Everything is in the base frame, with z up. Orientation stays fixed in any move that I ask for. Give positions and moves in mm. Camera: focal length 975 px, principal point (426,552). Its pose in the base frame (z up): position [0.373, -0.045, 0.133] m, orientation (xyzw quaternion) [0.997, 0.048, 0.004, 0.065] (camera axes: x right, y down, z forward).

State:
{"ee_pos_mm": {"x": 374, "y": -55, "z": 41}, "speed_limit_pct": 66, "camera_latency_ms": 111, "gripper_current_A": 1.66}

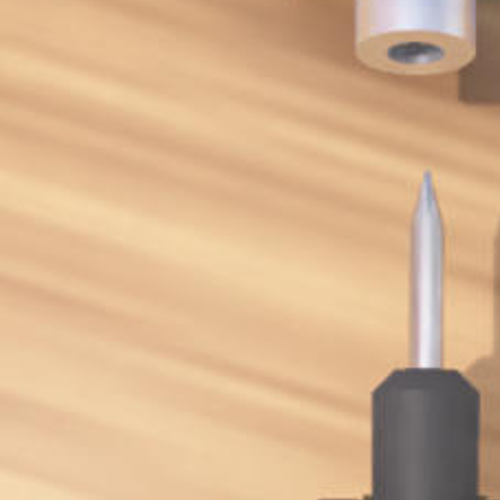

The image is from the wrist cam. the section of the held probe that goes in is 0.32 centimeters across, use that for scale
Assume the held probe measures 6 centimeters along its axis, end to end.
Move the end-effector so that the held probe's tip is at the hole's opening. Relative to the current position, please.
{"x": -2, "y": 9, "z": 2}
